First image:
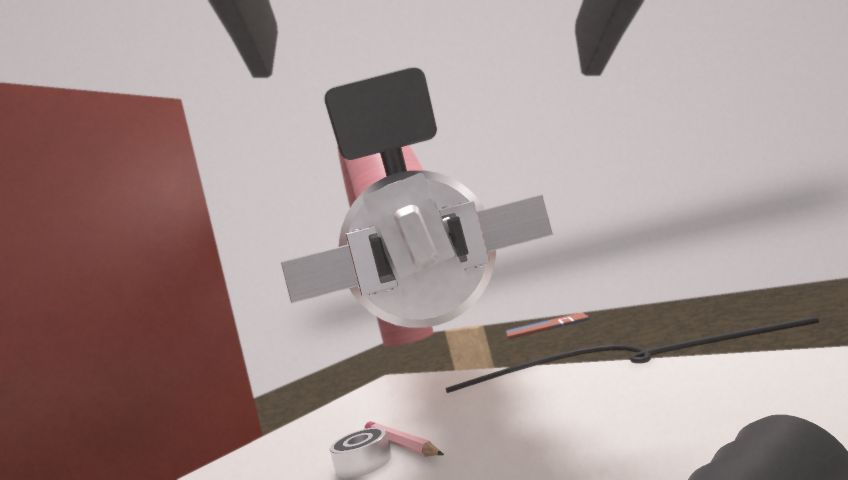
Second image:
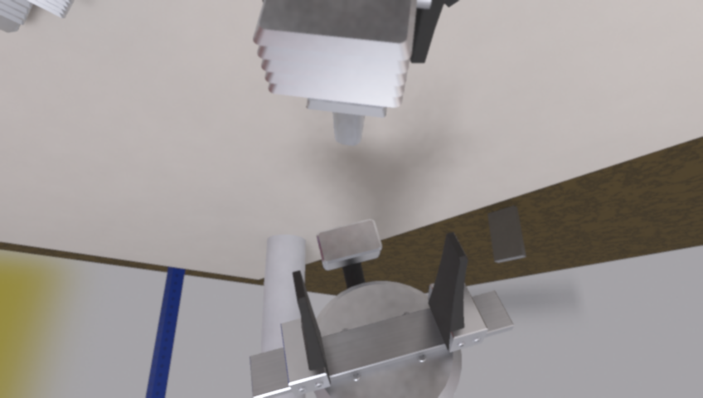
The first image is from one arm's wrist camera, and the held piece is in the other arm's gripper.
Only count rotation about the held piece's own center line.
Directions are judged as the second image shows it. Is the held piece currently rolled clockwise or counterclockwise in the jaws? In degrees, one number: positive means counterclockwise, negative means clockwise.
-8
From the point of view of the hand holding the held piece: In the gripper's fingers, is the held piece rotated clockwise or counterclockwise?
clockwise
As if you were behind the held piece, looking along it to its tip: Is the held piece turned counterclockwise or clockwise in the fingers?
clockwise
